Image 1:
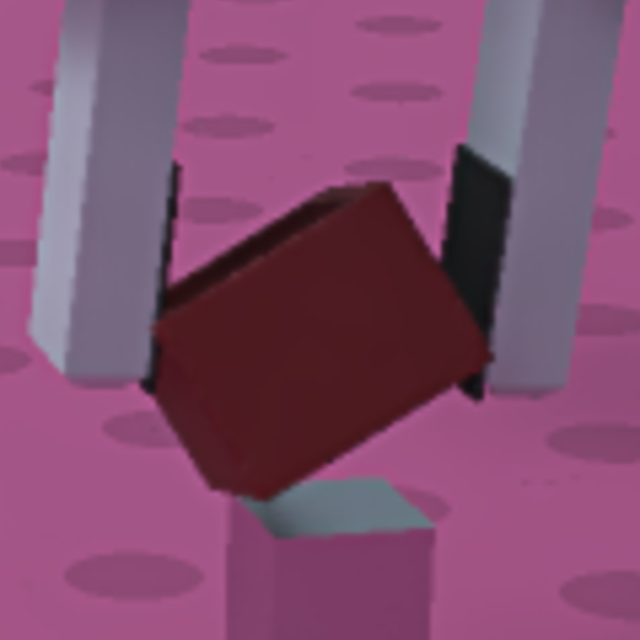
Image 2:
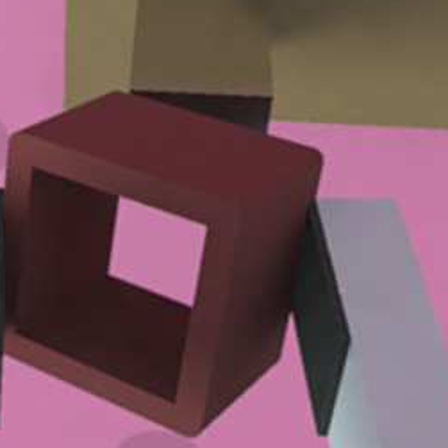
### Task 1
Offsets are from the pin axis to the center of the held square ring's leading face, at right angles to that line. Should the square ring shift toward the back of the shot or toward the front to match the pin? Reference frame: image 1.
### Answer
Toward the back

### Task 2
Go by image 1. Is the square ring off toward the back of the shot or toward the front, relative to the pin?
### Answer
Toward the front

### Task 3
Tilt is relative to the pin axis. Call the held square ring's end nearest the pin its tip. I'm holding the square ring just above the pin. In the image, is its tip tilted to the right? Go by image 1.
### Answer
Yes

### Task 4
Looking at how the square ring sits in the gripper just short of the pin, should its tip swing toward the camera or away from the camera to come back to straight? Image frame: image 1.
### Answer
Its tip should swing 7.4° away from the camera.

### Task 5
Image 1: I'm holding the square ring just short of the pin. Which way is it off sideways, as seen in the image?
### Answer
Right.

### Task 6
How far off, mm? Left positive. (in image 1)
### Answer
-1.5 mm

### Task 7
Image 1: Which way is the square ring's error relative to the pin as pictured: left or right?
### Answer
Right
